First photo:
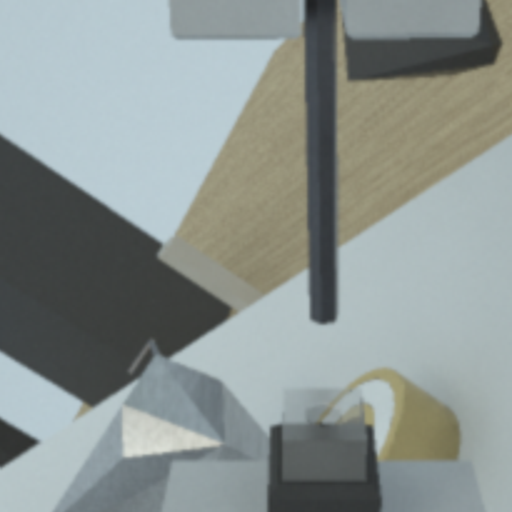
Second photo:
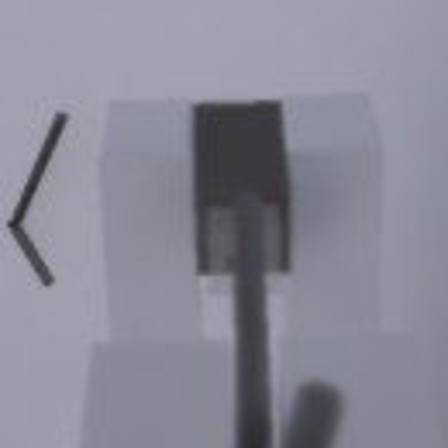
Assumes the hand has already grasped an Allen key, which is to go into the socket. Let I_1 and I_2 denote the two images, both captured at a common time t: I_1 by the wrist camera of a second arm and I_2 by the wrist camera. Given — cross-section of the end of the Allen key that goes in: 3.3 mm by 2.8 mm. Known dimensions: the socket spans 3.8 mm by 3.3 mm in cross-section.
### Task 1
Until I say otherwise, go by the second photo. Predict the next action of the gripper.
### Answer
Turn the Allen key 13° counterclockwise, as seen from its back end. Move the Allen key 0.6 mm left and 10.8 mm to the far side. Then push it straight in.
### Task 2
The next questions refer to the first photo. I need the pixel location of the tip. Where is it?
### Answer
(324, 318)
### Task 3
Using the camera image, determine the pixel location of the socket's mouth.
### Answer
(323, 413)
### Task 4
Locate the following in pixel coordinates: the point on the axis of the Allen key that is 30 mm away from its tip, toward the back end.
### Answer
(320, 38)
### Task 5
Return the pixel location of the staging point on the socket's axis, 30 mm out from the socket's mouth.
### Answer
(325, 125)
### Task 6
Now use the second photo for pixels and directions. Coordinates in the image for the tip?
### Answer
(246, 202)
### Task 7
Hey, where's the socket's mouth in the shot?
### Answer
(244, 263)
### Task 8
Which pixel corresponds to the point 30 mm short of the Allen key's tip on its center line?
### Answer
(252, 390)
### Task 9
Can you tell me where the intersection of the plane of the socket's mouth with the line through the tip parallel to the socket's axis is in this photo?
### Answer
(245, 179)
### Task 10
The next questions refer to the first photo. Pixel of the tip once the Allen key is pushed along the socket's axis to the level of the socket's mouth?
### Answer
(323, 353)
